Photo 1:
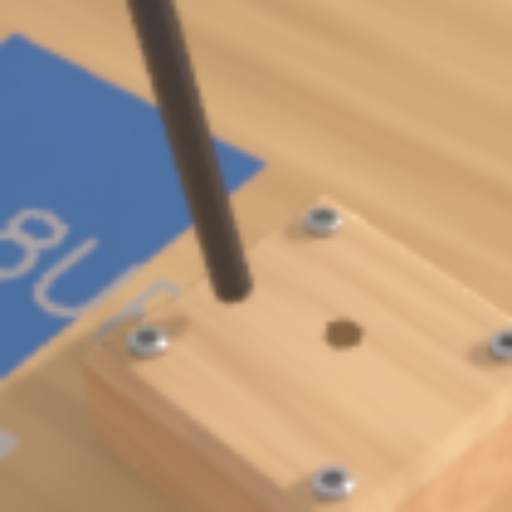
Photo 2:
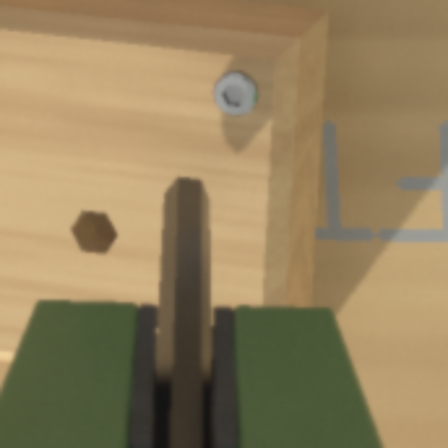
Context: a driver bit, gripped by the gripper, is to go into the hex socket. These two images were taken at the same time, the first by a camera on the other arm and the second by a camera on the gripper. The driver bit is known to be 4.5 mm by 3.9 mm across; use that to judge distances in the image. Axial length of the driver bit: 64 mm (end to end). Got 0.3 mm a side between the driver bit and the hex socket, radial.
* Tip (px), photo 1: [235, 295]
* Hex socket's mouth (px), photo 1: [342, 334]
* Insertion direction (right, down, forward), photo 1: [0.03, 0.58, 0.82]
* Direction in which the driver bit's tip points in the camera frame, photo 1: [0.21, 0.72, 0.66]
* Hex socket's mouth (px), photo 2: [94, 232]
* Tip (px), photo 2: [186, 195]
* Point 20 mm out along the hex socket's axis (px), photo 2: [23, 300]
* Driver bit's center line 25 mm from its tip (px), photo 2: [185, 292]
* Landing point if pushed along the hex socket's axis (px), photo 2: [196, 186]
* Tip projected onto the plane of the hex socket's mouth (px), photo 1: [237, 316]
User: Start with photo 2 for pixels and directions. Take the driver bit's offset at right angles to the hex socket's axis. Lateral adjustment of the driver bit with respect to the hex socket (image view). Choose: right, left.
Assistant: Left
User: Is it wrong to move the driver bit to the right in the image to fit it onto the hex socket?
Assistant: Yes
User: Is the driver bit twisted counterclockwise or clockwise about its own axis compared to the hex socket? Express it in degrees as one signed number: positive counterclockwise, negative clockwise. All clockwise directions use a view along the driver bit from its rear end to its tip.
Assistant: -6
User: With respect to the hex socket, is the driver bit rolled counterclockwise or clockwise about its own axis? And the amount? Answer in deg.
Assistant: 6° clockwise
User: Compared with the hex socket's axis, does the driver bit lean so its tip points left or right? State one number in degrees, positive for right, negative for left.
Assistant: -16
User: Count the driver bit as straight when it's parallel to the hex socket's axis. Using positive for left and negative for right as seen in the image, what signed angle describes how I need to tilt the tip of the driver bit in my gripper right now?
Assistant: -16°
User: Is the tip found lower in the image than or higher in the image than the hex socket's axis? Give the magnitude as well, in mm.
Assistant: 5.6 mm higher
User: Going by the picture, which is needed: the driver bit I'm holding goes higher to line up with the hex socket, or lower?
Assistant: lower
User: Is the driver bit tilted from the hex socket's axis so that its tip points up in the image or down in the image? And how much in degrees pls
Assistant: 2° up
